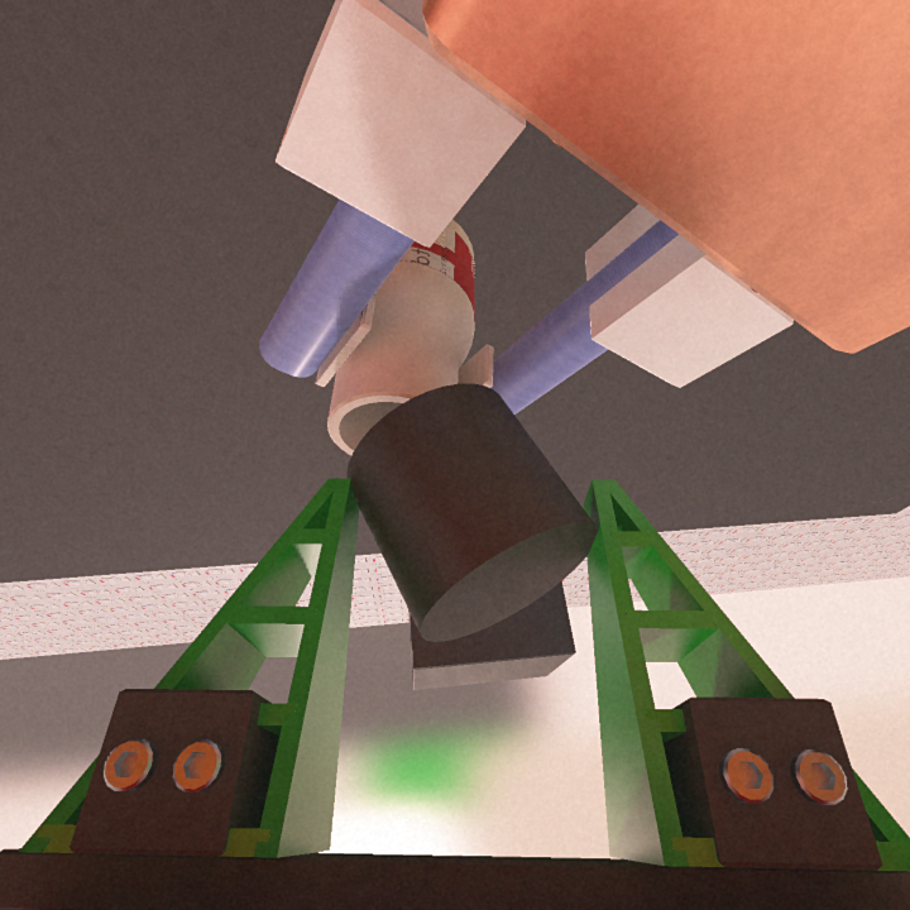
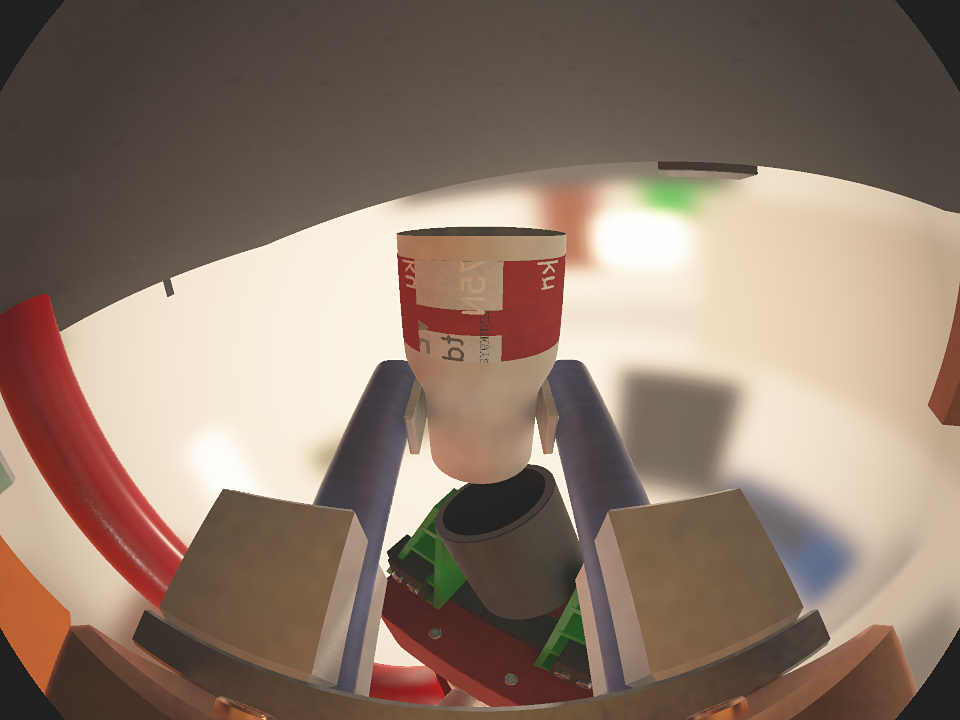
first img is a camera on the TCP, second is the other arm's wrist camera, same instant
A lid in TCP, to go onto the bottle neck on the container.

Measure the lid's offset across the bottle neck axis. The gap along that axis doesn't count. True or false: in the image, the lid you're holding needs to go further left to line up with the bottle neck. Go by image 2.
True

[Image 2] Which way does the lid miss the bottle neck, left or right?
right

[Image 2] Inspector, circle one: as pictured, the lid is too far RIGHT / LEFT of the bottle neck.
Right

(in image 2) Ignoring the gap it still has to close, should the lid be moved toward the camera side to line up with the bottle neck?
No

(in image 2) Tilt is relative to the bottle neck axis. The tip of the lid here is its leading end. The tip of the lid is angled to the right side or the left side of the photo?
It is angled to the left side.

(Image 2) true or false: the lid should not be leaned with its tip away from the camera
true

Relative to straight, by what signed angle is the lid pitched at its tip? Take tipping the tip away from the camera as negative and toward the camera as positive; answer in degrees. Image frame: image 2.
-16.9°

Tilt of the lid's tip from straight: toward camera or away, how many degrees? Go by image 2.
Away, 16.9°
